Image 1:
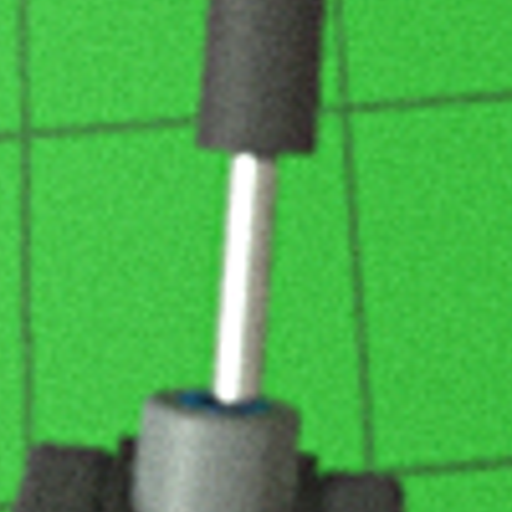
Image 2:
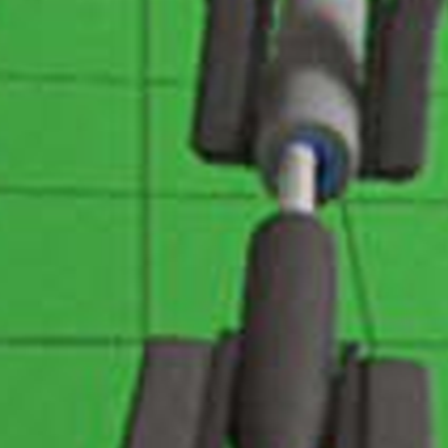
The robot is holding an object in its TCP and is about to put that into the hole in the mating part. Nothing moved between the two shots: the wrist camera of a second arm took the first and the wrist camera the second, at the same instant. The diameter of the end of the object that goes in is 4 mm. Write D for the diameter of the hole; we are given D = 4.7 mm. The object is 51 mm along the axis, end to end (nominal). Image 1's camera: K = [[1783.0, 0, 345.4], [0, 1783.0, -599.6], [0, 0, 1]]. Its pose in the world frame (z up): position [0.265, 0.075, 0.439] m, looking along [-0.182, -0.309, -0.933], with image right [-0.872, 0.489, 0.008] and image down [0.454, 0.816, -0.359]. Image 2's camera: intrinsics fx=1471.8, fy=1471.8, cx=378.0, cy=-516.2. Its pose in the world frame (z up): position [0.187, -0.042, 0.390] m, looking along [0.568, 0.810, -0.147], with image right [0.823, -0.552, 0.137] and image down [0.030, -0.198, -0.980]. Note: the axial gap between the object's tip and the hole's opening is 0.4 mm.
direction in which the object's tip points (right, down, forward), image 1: [-0.06, 0.94, -0.33]
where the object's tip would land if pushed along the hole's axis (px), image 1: (236, 406)
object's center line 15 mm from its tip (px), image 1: (253, 190)
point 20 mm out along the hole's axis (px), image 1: (252, 128)
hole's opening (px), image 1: (223, 402)
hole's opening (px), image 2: (305, 164)
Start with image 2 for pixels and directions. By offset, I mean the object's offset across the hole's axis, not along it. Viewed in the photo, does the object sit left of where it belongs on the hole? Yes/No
Yes
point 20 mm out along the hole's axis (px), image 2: (294, 271)
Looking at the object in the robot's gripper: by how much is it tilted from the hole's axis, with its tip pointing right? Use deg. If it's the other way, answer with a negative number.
-2
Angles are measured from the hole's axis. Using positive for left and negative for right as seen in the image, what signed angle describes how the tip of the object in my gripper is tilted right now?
2°
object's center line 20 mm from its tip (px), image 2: (291, 263)
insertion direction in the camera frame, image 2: [0.01, -0.12, 0.99]
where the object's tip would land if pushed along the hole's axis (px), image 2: (298, 154)
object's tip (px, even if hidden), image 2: (297, 156)
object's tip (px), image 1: (237, 400)
